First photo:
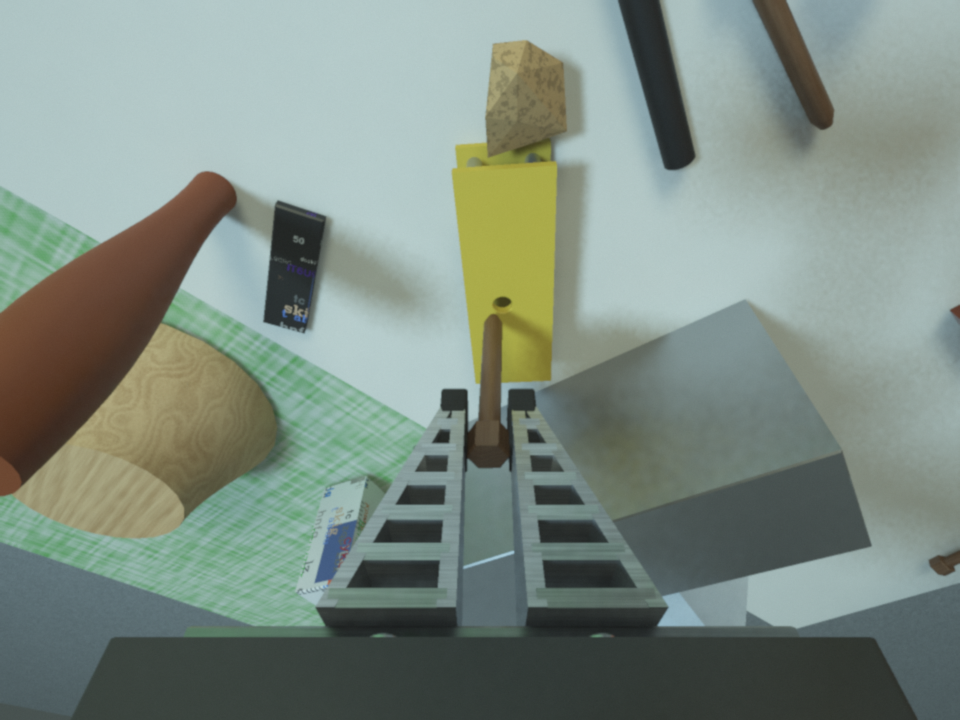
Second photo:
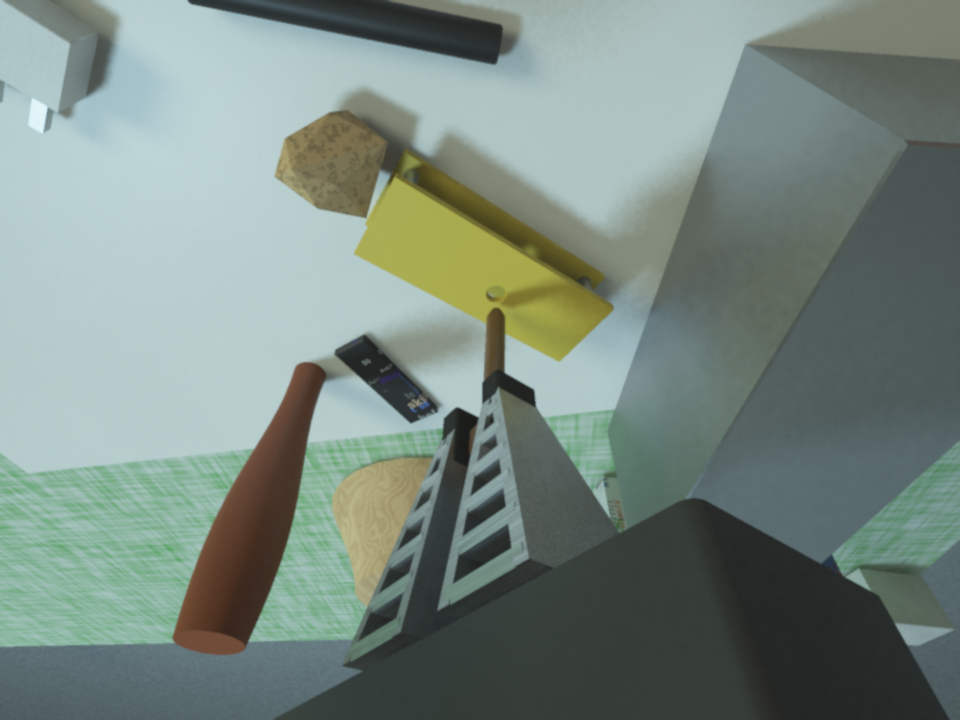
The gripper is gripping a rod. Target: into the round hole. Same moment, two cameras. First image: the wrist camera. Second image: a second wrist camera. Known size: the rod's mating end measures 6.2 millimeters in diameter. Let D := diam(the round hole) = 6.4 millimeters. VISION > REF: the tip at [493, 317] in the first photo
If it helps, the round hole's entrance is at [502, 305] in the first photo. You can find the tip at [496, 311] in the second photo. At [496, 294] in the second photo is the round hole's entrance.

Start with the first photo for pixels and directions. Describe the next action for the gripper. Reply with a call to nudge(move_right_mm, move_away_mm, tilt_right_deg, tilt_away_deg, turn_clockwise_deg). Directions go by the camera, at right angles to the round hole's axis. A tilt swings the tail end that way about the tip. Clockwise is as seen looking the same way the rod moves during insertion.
nudge(3.2, -2.2, 2, 1, 0)
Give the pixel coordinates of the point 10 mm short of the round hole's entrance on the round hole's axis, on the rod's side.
[503, 323]
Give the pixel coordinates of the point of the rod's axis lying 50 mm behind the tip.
[488, 431]
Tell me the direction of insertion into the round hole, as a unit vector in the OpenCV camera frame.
[0.01, -0.68, 0.74]
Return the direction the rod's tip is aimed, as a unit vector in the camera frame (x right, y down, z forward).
[0.04, -0.67, 0.74]
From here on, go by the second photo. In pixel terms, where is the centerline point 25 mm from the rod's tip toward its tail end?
[494, 363]
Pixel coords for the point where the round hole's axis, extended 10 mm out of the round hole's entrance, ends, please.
[496, 312]
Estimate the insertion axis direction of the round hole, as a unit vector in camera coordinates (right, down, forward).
[0.01, -0.69, 0.73]
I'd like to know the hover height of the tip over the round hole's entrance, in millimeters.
4.1 mm
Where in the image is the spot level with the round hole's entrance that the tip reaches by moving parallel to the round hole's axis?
[496, 304]
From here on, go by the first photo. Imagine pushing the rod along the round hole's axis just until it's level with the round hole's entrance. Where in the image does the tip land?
[493, 310]
